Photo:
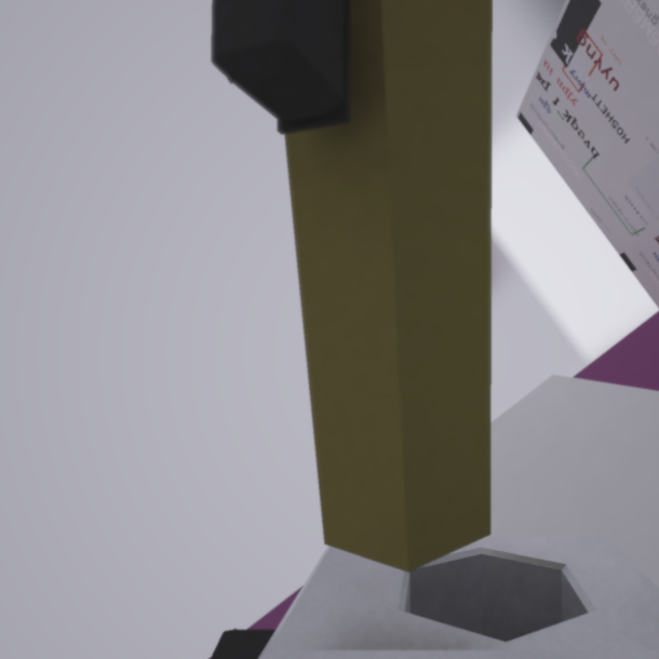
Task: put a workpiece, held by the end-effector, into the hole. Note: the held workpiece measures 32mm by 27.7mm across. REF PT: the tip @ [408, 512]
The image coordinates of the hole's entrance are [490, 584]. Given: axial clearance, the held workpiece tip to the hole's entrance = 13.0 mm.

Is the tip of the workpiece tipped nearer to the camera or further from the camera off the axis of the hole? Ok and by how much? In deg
further, 17°
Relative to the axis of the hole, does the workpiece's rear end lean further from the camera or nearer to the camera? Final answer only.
nearer
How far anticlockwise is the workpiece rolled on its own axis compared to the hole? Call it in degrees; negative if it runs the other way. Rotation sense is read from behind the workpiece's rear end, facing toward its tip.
3
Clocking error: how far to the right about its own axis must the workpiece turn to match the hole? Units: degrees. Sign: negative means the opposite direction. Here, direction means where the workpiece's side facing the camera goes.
-3
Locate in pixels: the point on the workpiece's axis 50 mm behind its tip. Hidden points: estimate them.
[395, 229]
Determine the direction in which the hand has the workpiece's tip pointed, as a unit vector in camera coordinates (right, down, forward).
[0.03, 0.97, 0.25]
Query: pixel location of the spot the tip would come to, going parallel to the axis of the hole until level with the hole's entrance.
[408, 584]
